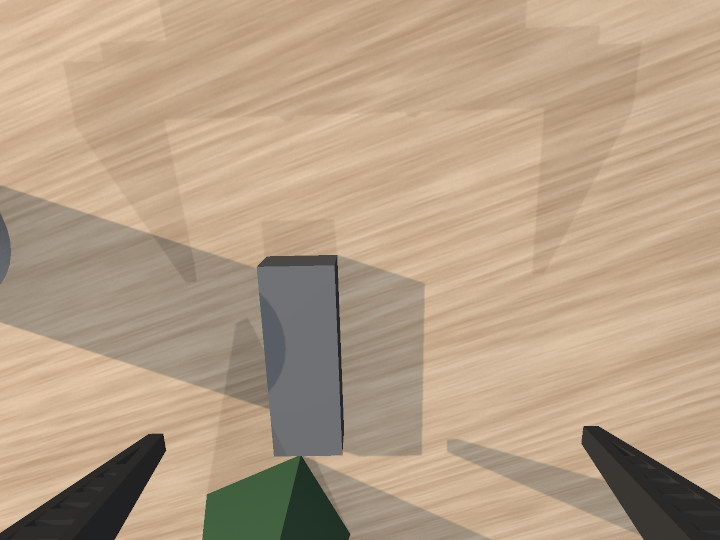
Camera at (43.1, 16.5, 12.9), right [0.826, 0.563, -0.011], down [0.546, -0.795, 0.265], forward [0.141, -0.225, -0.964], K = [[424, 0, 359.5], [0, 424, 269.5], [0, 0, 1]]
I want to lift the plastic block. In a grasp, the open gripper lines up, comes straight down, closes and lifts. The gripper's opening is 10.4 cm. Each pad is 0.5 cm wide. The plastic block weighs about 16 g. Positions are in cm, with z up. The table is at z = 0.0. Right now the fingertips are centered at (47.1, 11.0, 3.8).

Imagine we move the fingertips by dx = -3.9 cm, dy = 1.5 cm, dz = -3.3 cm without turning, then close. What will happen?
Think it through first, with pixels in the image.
Open fingertips: (123, 274) and (465, 266)
Their height above the table: 0.6 cm
Way in: clear.
The fingers overlap it by 0.7 cm from their tips.
Width at the pads: 2.1 cm
Once gripped, the pads press on it head-on.
Weight: about 16 g
Center of mass: (305, 357), 2.9 cm horizontally from the middle of where it's gripped
The pads can hold that.
Answer: It's held firmly, and lifts cleanly.

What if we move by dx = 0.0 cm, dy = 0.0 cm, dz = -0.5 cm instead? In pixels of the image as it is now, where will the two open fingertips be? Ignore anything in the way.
(172, 430) and (573, 423)

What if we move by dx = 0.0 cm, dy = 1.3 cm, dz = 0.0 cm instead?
(189, 404) and (619, 396)

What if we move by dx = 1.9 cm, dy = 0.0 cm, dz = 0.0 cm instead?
(231, 478) and (639, 472)

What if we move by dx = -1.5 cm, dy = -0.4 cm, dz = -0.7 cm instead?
(121, 407) and (517, 400)
